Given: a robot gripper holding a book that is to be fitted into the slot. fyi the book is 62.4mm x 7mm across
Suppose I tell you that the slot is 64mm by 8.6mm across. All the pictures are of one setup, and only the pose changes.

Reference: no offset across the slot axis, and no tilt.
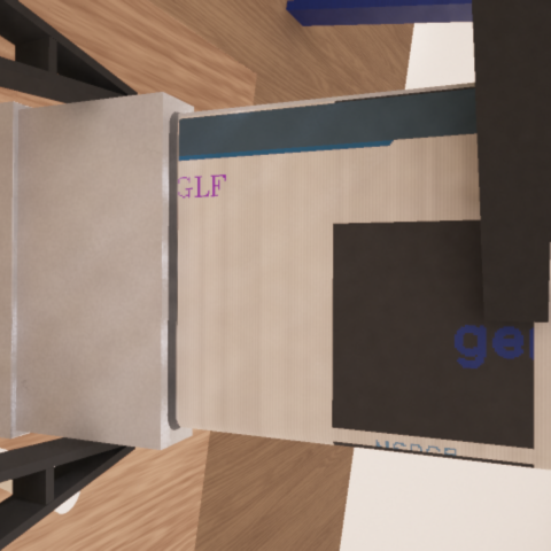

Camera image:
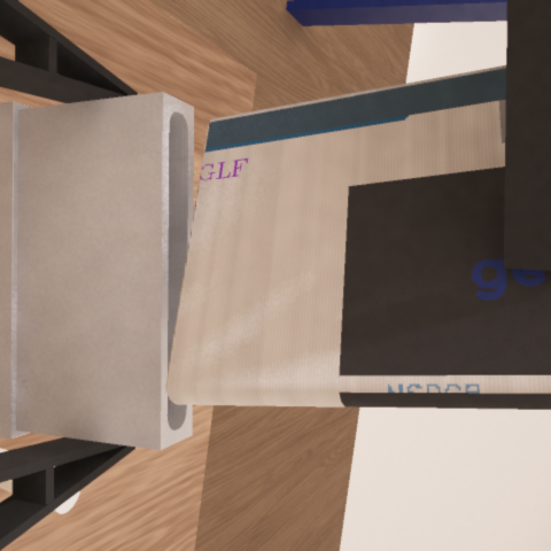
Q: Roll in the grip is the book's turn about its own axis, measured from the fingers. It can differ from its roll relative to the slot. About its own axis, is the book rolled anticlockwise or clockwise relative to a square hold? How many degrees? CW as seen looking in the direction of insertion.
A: clockwise, 31°
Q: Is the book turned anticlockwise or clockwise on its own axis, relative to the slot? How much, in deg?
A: clockwise, 27°
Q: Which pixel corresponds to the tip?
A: [195, 251]
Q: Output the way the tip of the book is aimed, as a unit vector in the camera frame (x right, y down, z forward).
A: [-0.89, 0.07, 0.44]
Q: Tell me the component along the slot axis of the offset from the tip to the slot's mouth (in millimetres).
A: 4 mm

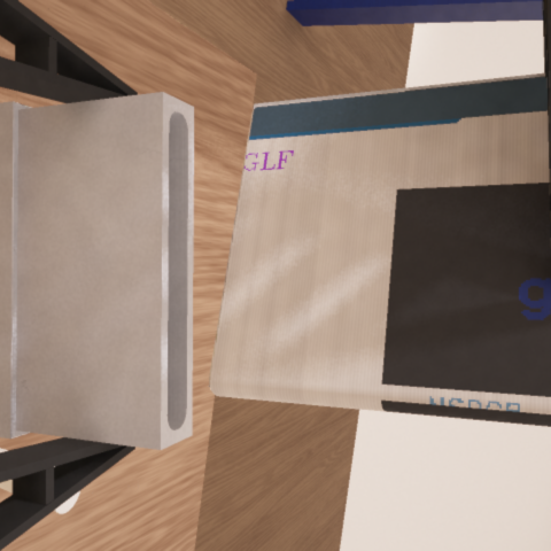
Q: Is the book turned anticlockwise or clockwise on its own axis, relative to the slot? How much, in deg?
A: clockwise, 22°
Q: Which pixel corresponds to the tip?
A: [237, 242]
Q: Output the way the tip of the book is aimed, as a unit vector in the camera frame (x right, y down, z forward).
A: [-0.89, 0.00, 0.45]
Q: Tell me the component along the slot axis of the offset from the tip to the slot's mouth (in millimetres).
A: 11 mm

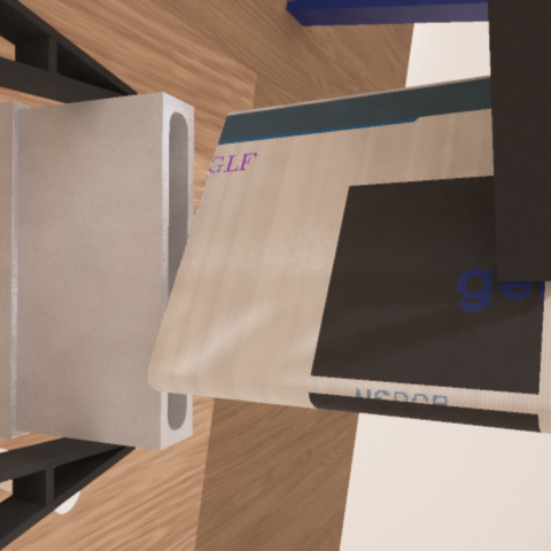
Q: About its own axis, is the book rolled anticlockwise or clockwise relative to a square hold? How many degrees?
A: clockwise, 29°
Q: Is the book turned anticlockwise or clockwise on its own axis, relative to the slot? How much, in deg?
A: clockwise, 29°
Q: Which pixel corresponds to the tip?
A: [196, 241]
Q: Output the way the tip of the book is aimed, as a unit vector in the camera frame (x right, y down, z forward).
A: [-0.84, 0.01, 0.54]
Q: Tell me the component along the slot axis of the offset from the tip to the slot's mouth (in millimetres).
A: 4 mm

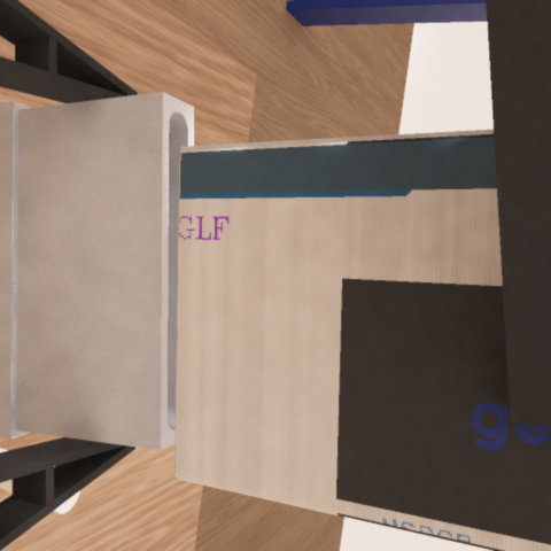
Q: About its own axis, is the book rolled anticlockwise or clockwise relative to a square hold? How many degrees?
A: clockwise, 20°
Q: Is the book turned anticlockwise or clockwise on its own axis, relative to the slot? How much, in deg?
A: anticlockwise, 3°
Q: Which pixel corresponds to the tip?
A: [185, 314]
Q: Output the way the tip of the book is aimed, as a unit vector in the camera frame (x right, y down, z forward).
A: [-0.86, -0.04, 0.51]
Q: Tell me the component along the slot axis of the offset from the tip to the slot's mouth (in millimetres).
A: 6 mm

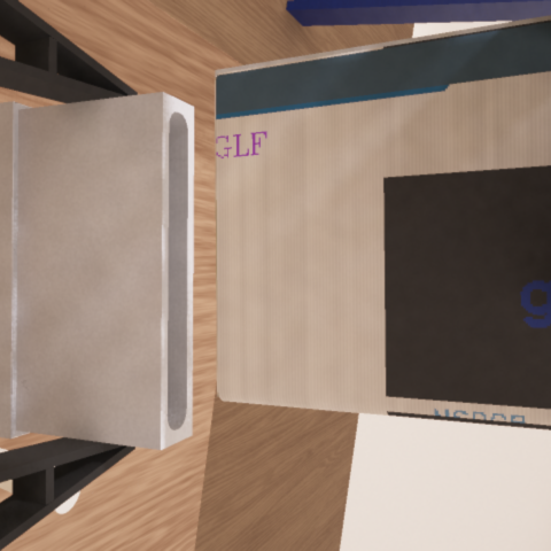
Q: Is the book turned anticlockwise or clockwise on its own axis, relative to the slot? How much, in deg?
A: 0°
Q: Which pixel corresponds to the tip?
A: [222, 236]
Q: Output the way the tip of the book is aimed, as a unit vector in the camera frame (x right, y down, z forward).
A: [-0.88, 0.01, 0.48]
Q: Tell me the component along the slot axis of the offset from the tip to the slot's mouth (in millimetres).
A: 11 mm

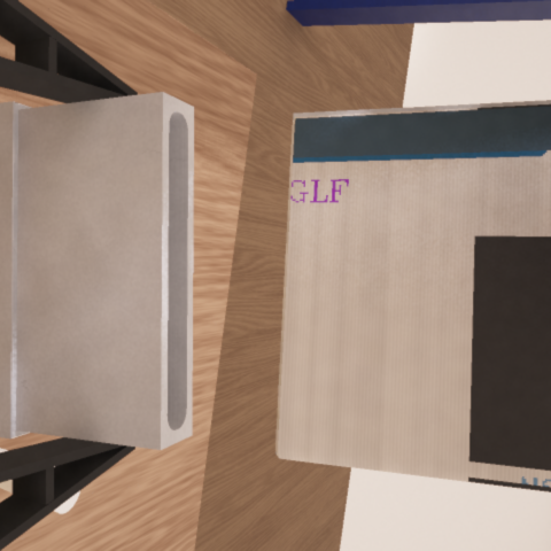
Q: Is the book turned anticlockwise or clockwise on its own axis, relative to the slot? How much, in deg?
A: clockwise, 7°
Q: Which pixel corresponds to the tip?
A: [287, 283]
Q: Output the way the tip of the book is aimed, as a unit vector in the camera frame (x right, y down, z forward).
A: [-0.93, -0.03, 0.35]
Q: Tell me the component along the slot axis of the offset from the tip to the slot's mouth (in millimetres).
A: 24 mm

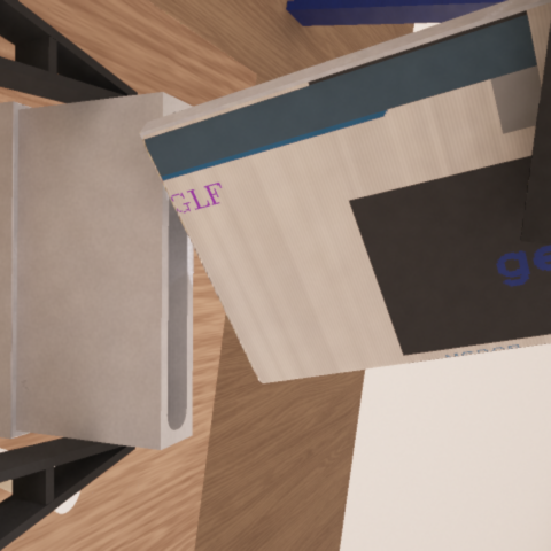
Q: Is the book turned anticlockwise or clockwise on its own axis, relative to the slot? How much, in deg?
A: anticlockwise, 36°
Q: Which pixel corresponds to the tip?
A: [209, 265]
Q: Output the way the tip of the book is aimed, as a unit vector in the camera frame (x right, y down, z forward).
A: [-0.88, 0.20, 0.43]
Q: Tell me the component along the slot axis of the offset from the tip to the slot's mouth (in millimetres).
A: 6 mm
